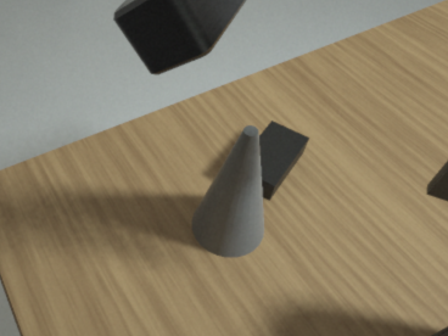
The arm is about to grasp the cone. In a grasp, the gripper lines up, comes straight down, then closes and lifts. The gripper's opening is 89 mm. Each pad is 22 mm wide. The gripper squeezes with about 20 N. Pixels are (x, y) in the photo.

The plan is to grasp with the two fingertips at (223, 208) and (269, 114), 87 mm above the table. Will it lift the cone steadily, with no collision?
Yes
